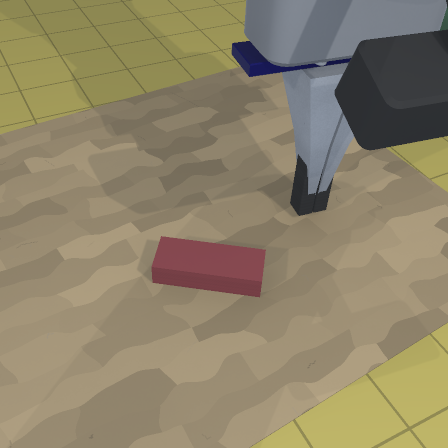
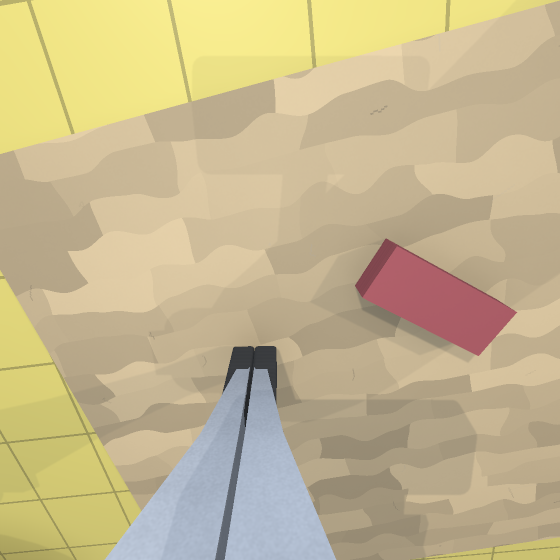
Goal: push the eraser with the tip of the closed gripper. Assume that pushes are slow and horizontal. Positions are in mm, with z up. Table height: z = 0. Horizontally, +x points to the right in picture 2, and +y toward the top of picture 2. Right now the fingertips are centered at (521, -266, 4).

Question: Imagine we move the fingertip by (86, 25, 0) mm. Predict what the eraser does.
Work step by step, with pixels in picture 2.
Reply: The push goes from (255, 358) to (479, 300).
In picture 2, it goes mostly right.
The center of mass is at (433, 298).
The push's line passes below the center of mass.
Pushing right, below the center of mass, turns it counterclockwise.
Answer: It slides, and turns counterclockwise by about 30° (seen from above).

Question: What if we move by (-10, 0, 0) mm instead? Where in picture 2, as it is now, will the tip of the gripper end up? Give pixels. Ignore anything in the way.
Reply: (231, 358)

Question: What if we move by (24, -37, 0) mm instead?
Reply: (310, 428)
